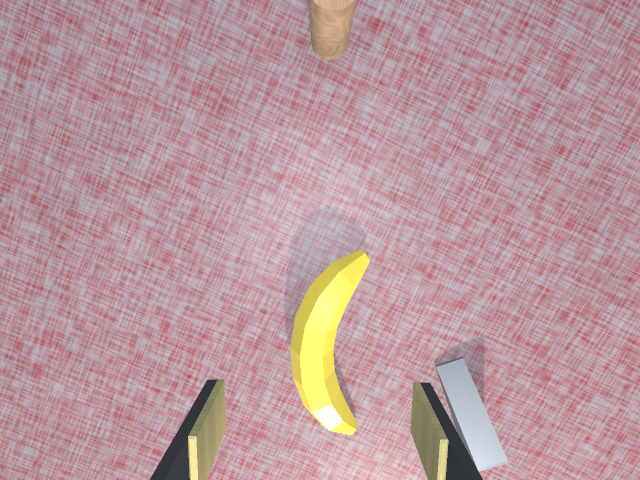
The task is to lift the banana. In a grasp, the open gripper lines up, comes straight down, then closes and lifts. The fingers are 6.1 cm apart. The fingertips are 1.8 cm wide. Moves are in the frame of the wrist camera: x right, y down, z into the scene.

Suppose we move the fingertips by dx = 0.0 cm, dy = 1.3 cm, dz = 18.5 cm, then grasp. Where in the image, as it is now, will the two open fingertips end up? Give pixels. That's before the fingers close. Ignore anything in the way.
[282, 320] and [355, 321]

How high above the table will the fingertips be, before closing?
0.4 cm

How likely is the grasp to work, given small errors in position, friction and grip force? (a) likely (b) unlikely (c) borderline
a
